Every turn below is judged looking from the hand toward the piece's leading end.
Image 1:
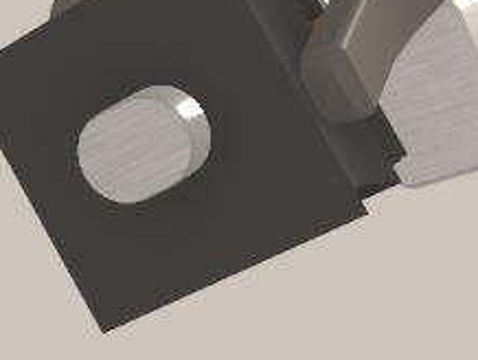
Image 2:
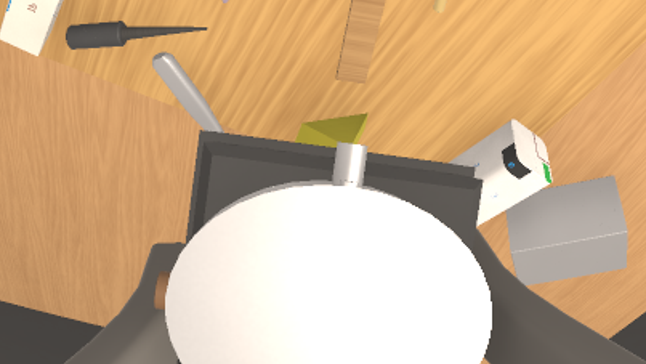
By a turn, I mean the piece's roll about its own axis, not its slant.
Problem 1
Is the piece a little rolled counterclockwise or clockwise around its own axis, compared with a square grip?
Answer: Clockwise

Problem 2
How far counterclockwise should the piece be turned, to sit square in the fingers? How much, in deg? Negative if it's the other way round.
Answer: 10
